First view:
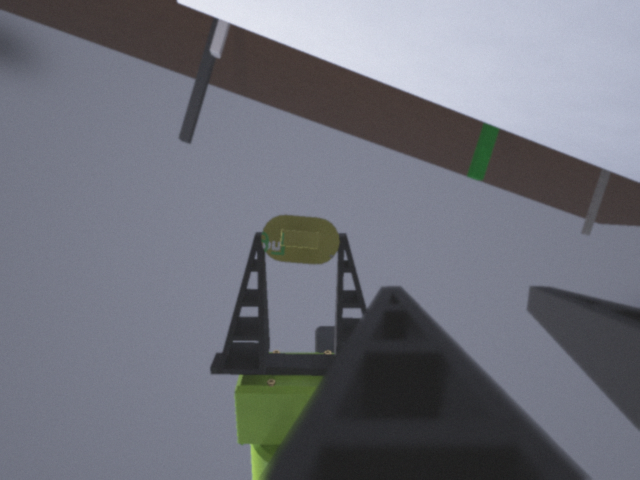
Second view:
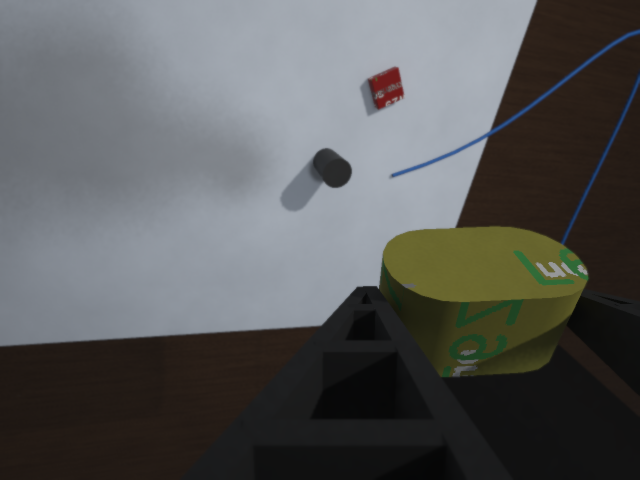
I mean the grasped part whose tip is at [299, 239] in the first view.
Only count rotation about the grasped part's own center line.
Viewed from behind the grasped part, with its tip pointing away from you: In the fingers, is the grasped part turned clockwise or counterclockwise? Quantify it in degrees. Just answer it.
4 degrees counterclockwise
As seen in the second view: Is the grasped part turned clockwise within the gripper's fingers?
No
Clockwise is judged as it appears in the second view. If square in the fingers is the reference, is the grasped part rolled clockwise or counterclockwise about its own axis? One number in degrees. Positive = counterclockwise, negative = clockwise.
4
